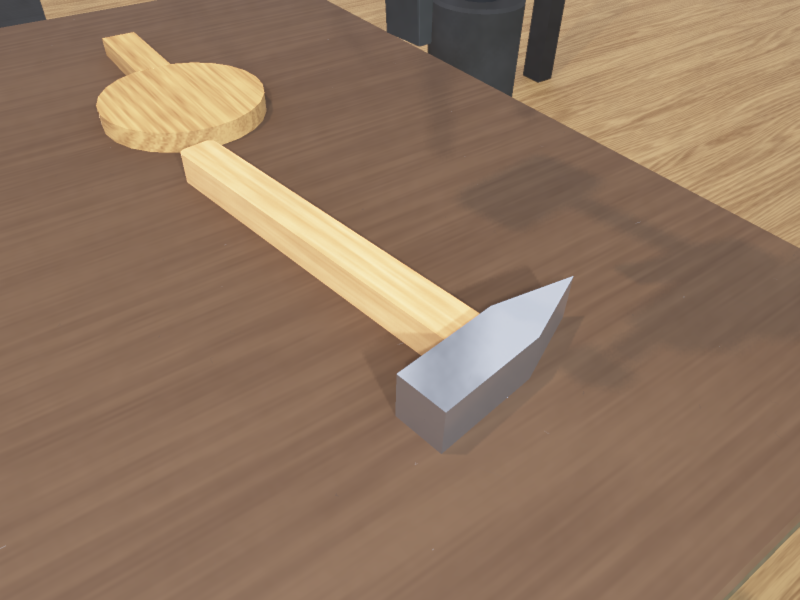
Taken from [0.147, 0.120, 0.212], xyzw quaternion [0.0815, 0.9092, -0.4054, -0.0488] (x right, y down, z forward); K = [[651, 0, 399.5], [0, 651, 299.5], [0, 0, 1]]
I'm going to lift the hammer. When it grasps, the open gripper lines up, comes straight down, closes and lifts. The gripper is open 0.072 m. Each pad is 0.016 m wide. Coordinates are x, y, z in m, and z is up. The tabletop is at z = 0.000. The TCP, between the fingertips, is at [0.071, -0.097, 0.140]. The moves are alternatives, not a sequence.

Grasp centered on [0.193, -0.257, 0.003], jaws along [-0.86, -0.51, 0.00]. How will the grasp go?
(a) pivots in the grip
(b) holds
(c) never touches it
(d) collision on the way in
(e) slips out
e

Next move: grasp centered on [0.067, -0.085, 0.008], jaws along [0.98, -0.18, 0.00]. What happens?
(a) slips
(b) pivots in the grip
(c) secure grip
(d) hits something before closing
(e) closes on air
d
